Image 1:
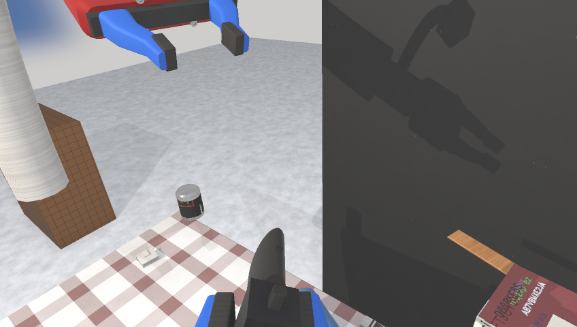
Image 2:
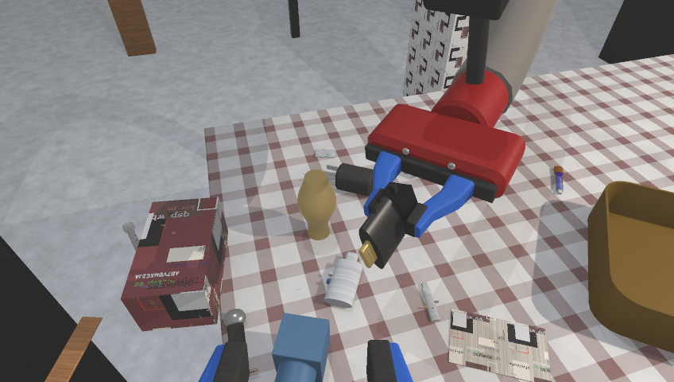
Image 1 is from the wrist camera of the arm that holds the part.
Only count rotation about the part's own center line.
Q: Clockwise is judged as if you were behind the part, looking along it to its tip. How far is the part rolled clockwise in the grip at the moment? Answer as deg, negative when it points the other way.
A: 18
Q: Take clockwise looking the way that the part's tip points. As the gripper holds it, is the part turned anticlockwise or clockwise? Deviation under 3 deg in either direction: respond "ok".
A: Clockwise
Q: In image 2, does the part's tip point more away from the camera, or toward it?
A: Toward
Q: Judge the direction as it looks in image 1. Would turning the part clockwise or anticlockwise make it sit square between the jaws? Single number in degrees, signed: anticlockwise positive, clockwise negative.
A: 18
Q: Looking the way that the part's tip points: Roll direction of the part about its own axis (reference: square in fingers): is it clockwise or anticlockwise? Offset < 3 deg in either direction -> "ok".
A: Clockwise
